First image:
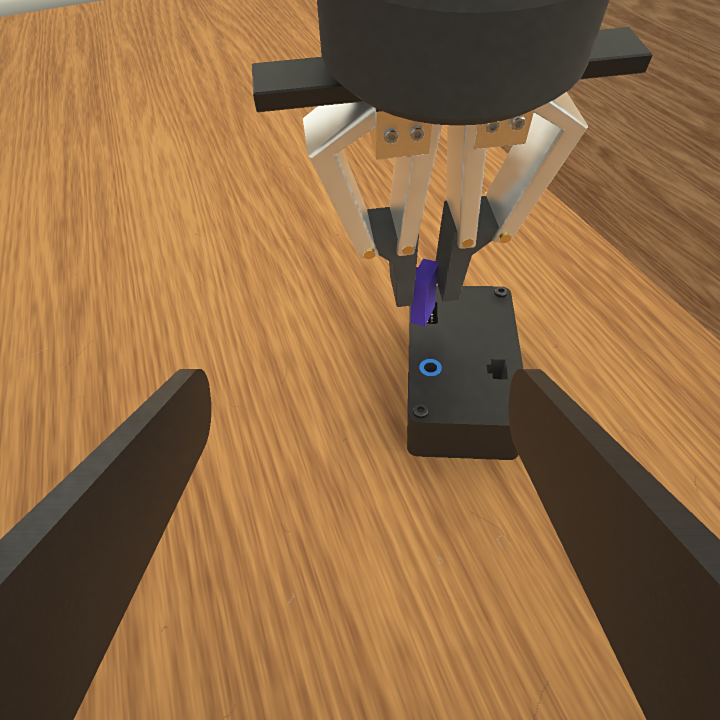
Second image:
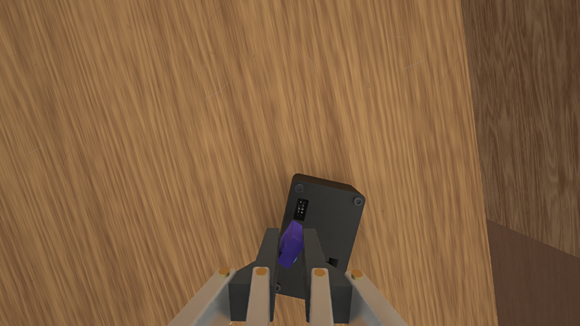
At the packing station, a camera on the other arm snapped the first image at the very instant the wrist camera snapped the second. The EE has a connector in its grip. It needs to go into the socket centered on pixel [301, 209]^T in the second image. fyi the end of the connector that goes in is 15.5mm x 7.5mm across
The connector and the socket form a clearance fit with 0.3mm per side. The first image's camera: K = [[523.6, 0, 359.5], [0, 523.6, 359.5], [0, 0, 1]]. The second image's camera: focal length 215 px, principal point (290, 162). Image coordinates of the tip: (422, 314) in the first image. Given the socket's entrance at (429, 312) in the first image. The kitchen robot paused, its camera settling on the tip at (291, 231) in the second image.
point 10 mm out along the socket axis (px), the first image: (430, 298)
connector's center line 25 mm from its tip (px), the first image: (425, 274)
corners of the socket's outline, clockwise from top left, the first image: (421, 301), (437, 301), (437, 323), (421, 323)
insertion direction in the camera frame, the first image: [0.05, 0.64, 0.76]
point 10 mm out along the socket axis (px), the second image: (301, 214)
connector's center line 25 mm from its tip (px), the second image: (290, 251)
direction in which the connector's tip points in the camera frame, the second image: [0.02, -0.12, 0.99]
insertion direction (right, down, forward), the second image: [0.02, -0.12, 0.99]
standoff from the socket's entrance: 11.3 mm
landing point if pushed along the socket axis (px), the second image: (291, 225)
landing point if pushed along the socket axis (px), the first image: (421, 330)

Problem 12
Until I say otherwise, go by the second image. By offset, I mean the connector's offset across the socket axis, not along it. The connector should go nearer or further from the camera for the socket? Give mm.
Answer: Nearer, 11.3 mm.

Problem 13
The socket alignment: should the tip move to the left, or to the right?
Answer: right

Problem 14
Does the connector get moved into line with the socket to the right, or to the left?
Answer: right

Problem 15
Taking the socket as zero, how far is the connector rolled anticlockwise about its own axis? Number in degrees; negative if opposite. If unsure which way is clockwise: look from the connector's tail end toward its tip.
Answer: -19

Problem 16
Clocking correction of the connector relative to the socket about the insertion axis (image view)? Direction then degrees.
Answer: CCW 19 deg

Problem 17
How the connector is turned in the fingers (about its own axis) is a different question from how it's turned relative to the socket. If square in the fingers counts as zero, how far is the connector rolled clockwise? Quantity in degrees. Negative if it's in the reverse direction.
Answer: 31
